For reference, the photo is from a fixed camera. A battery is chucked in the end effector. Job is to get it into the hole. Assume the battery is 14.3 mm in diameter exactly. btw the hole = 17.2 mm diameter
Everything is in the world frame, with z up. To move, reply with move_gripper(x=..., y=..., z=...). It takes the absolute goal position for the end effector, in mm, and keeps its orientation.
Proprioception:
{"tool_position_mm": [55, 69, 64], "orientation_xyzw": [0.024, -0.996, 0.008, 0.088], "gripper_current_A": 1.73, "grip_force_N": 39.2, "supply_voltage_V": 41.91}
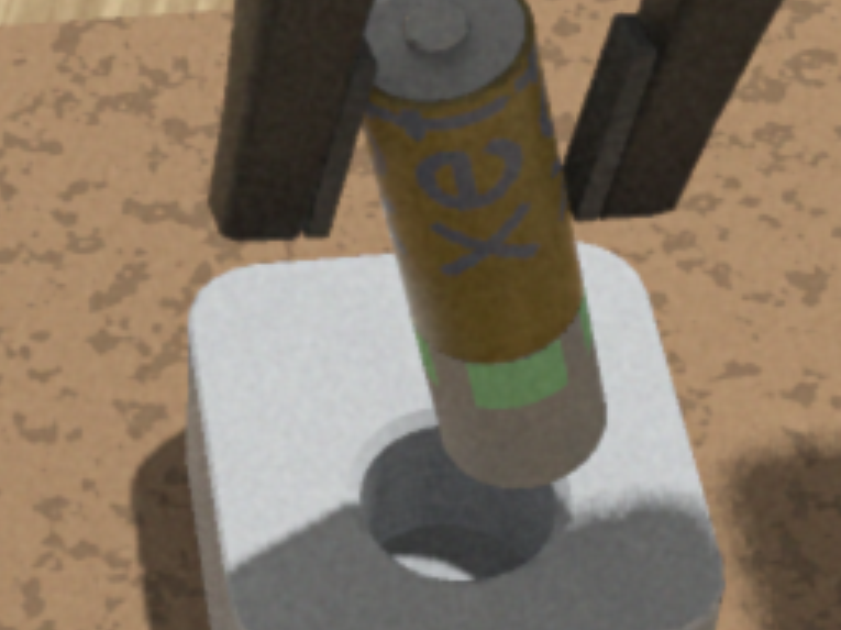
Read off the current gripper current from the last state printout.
1.73 A

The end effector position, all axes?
[55, 69, 64]

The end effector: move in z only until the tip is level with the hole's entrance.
move_gripper(x=55, y=69, z=56)
